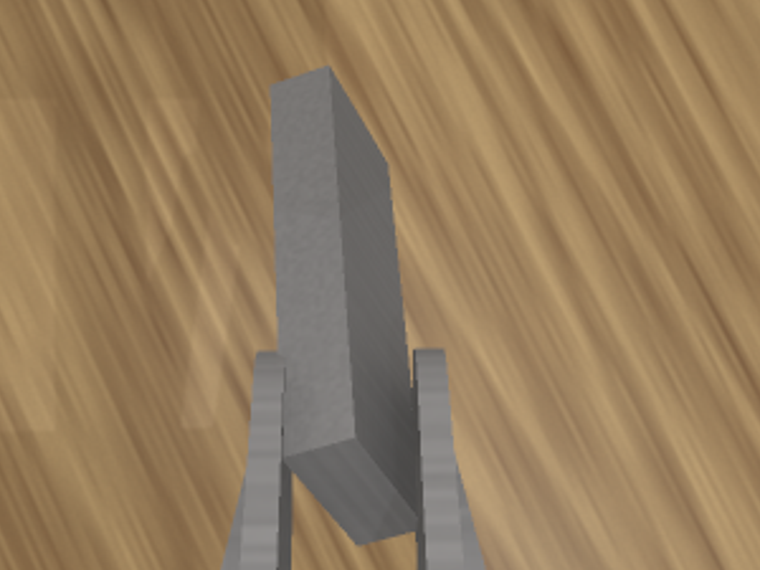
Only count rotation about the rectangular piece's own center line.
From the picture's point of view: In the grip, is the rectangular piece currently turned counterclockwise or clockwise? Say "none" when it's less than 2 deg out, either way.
Counterclockwise

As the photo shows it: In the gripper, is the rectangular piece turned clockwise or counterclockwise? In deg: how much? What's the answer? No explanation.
Counterclockwise, 21.7 deg
